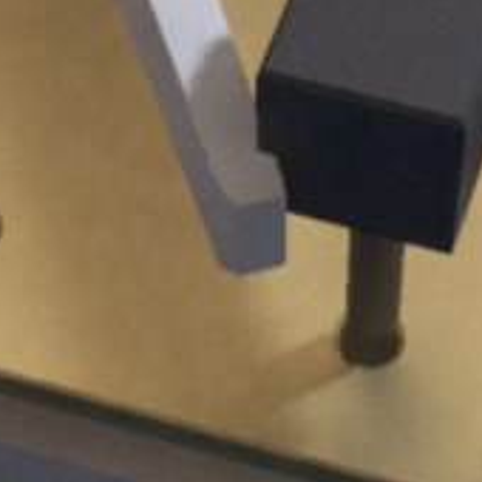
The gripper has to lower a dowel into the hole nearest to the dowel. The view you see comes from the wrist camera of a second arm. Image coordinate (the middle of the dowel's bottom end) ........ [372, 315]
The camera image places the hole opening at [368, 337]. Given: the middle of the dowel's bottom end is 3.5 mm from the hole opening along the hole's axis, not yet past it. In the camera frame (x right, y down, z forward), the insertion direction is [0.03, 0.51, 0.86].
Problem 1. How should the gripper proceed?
It's lined up and straight, so guide it straight in.
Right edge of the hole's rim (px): [399, 339]
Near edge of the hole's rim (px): [366, 364]
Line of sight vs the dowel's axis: 33°
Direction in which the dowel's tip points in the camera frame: [0.03, 0.51, 0.86]
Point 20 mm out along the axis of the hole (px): [377, 201]
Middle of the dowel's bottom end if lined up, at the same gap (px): [369, 315]
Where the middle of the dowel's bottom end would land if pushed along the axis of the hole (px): [370, 337]
